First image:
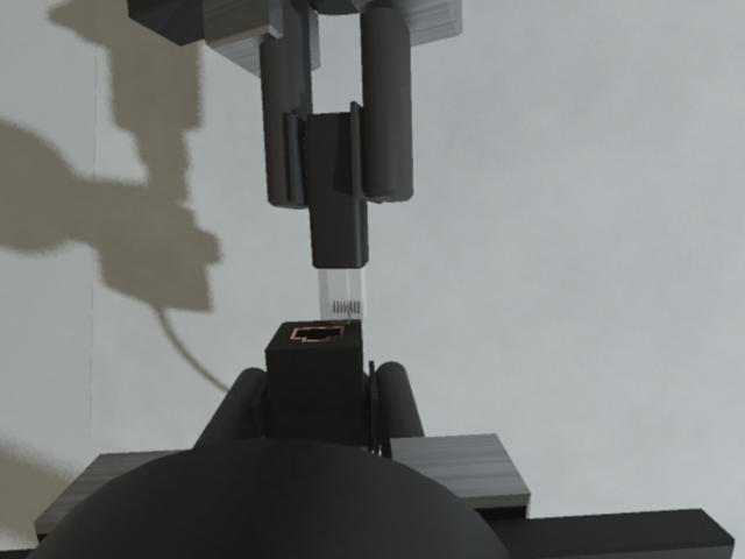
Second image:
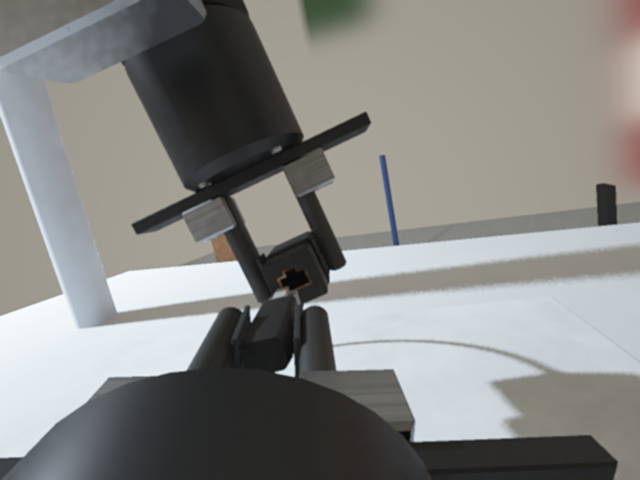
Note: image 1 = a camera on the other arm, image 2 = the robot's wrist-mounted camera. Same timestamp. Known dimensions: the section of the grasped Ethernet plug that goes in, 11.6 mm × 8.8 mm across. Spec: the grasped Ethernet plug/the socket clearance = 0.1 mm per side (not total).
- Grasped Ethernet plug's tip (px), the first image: (344, 318)
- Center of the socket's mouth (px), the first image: (318, 332)
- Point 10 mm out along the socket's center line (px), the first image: (315, 295)
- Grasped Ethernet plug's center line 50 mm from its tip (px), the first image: (335, 125)
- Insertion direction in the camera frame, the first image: [0.03, 0.98, 0.19]
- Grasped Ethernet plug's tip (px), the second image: (285, 299)
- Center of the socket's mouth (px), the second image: (294, 281)
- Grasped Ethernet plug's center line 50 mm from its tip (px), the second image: (265, 353)
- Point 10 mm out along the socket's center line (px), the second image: (292, 287)
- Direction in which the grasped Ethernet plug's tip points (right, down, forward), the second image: [0.01, -0.12, 0.99]
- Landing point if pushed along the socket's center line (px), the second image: (286, 298)
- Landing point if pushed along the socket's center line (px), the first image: (344, 325)

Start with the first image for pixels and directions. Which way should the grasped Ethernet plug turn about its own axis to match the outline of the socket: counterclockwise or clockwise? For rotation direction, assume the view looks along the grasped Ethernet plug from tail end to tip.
Counterclockwise

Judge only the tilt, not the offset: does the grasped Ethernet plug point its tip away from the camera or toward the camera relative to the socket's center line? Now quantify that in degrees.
Away, 2°

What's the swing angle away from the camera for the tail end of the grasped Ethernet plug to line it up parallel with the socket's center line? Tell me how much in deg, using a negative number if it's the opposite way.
2

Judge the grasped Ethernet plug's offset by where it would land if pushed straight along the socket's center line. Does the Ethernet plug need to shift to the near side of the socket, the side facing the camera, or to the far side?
near

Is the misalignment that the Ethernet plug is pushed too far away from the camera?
Yes
